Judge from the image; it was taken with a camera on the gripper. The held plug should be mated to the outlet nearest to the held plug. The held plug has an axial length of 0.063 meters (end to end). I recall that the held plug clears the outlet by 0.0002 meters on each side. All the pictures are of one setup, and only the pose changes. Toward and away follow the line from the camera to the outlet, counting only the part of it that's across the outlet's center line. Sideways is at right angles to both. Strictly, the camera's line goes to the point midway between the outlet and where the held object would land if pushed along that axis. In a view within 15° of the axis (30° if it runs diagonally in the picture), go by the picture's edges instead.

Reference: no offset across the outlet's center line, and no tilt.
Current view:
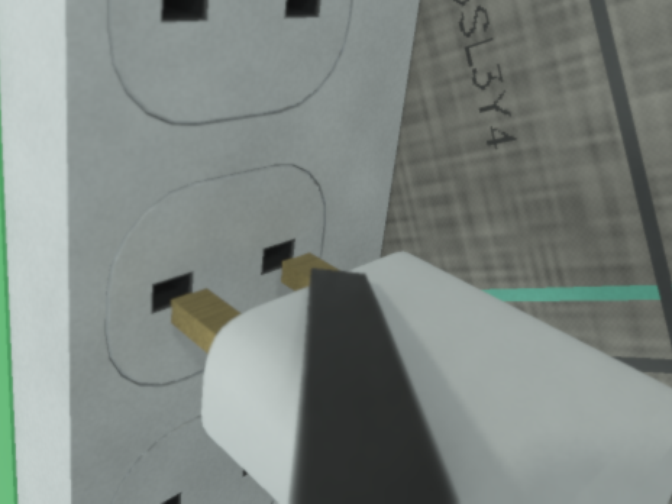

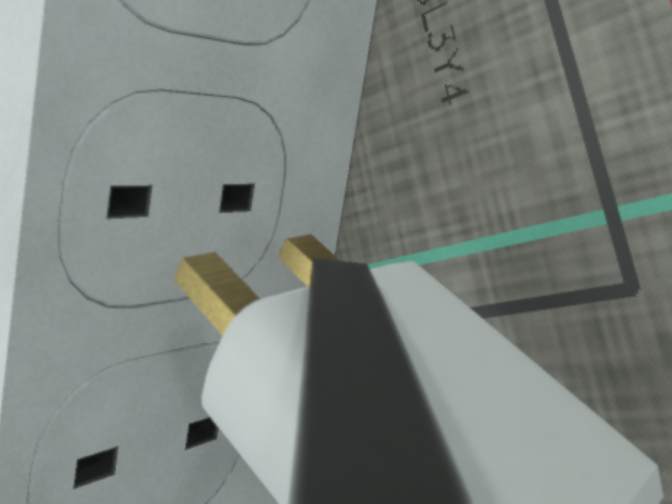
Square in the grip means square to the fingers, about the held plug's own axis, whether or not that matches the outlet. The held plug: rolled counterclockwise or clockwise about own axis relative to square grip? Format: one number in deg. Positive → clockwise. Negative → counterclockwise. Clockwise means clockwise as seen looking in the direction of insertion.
+9

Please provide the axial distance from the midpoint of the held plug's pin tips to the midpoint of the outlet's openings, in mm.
13.1 mm

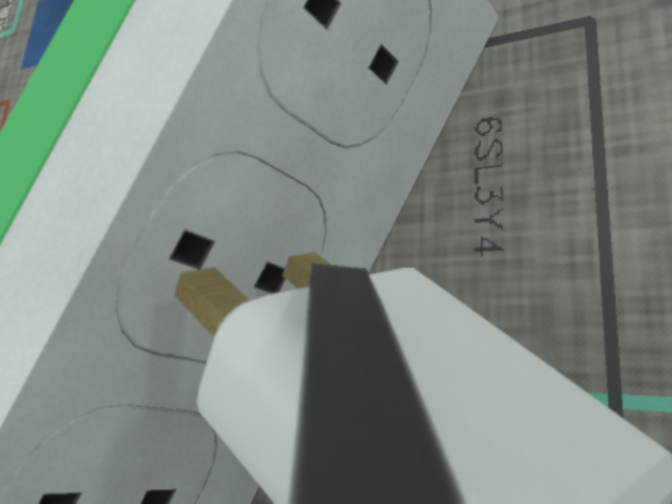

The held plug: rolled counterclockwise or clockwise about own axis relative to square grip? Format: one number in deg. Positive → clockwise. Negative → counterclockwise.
+9

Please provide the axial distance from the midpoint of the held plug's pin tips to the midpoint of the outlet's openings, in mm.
5.9 mm

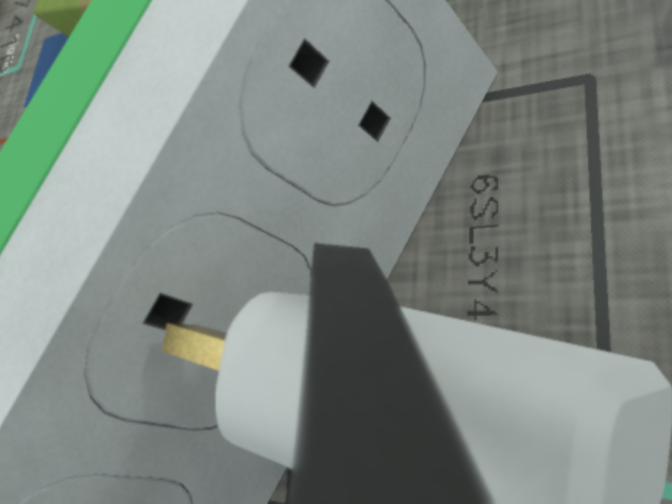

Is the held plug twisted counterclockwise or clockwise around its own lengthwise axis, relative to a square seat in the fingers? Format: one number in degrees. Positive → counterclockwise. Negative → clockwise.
-24

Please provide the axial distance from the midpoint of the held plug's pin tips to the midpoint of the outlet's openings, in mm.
2.9 mm

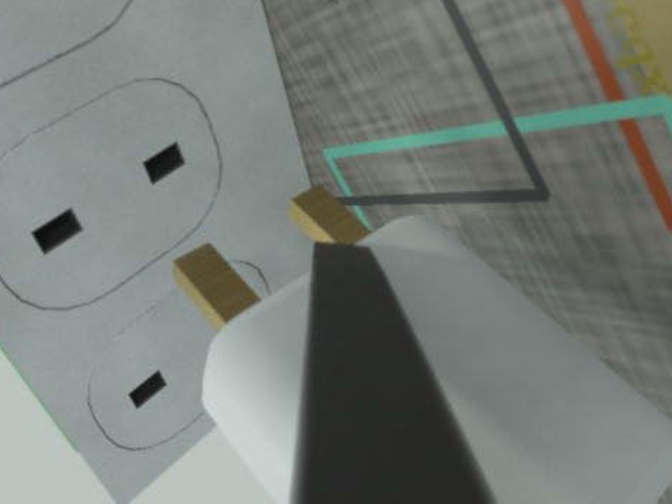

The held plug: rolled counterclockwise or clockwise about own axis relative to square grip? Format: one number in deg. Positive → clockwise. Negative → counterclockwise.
-15

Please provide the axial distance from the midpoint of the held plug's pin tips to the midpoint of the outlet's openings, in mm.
27.1 mm

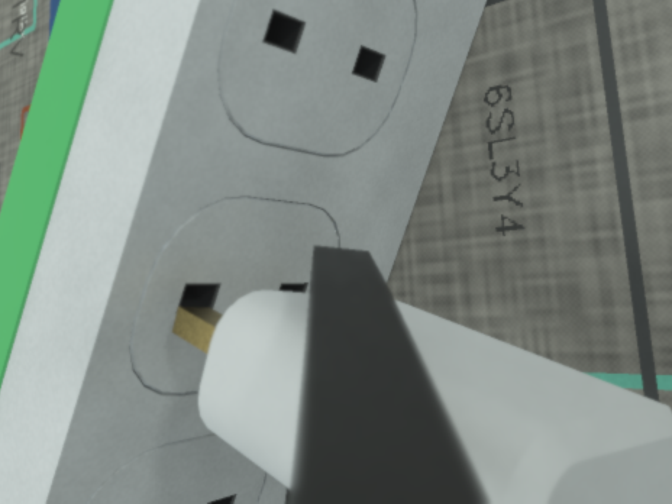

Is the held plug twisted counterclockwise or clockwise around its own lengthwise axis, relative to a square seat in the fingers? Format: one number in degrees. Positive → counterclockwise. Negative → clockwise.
-20

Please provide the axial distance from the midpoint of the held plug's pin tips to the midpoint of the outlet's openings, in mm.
4.1 mm

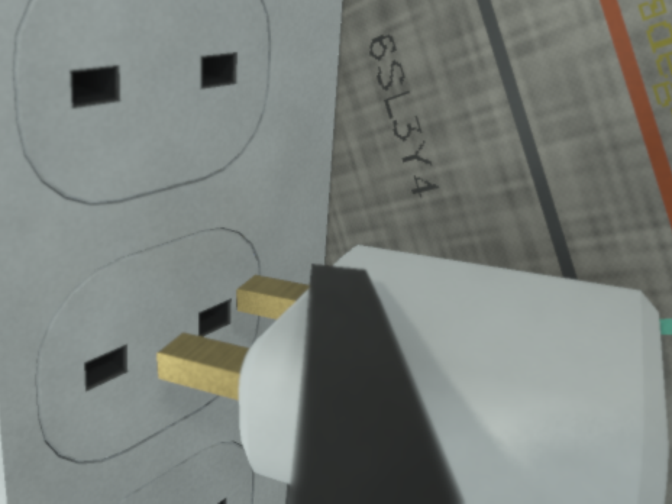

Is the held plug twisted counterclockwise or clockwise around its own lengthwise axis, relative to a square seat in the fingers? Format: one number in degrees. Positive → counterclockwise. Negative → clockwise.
-2

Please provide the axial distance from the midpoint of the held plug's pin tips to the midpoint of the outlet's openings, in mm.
10.3 mm

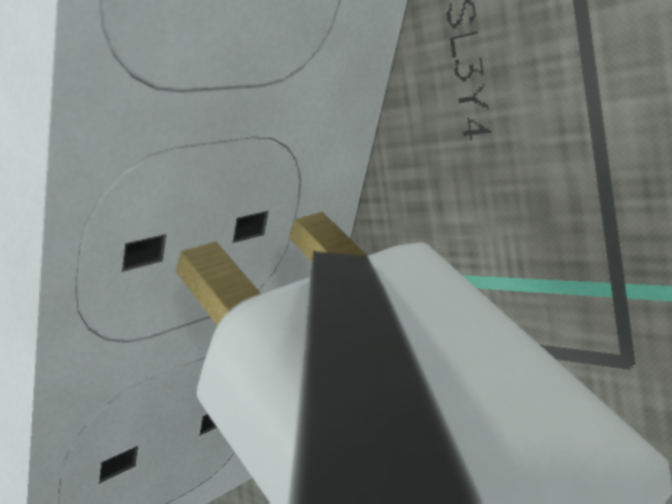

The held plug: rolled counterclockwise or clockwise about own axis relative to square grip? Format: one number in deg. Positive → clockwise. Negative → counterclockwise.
0

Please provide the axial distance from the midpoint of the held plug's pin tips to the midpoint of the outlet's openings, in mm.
11.5 mm
